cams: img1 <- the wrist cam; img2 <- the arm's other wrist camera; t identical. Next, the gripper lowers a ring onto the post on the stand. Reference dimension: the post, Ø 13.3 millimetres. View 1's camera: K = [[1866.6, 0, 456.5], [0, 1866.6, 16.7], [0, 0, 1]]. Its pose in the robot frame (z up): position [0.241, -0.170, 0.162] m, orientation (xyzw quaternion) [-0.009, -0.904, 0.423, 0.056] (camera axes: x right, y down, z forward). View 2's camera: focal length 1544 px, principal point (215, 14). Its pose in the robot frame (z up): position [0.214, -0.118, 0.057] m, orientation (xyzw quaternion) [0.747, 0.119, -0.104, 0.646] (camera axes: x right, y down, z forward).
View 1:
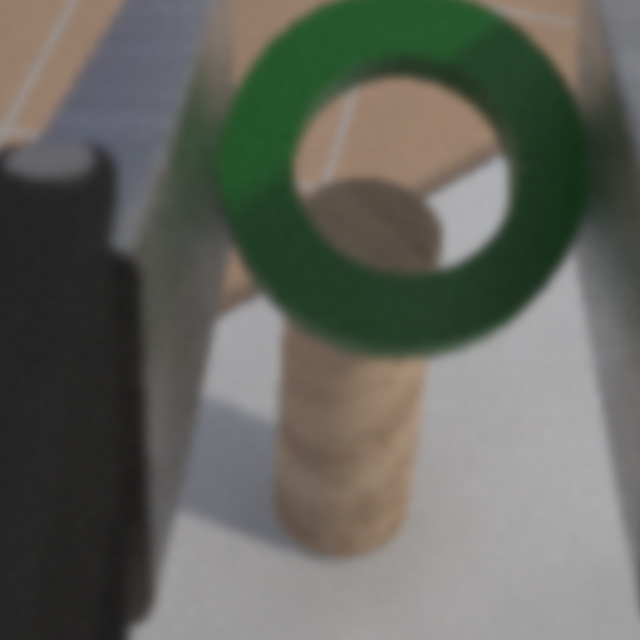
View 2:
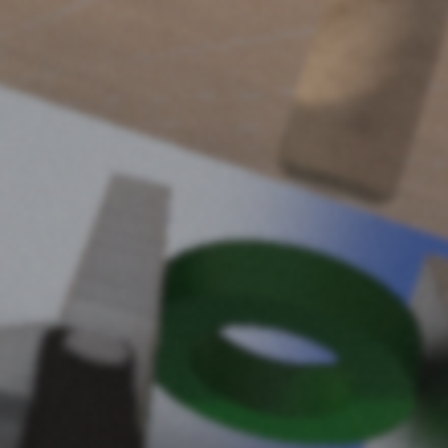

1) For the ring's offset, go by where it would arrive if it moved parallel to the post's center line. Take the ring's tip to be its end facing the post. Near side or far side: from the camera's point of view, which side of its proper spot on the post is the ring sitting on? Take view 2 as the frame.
Near side

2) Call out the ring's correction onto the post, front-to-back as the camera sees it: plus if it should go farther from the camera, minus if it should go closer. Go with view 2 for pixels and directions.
+9.0 mm

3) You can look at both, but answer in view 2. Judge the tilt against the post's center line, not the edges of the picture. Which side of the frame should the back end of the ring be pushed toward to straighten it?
Left

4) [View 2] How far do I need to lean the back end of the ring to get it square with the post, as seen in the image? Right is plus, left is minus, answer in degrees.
-4°

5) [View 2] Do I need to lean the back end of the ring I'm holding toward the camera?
No.

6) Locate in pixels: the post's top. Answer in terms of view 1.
(366, 223)

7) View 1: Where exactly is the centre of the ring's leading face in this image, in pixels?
(401, 181)

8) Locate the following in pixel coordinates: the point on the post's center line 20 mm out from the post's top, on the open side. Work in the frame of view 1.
(382, 43)

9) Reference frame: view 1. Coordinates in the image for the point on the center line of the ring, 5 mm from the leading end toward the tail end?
(405, 166)

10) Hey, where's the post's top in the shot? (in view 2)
(331, 190)

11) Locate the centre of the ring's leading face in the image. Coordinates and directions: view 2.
(285, 318)

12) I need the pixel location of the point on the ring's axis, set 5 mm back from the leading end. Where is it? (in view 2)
(275, 362)

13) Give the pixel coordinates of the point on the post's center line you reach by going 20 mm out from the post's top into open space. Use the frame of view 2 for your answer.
(273, 376)

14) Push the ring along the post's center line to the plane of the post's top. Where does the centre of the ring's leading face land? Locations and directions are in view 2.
(327, 183)

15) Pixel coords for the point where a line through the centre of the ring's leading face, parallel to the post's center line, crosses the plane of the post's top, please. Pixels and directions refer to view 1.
(388, 303)
